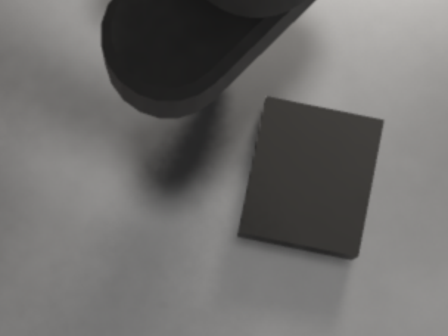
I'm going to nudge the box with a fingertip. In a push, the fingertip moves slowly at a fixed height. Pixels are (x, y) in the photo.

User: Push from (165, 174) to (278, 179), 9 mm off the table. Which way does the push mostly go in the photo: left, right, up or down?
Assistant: right

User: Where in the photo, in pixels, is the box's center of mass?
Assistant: (309, 178)

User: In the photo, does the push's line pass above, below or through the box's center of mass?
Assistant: Through it

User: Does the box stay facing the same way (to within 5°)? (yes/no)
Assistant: yes
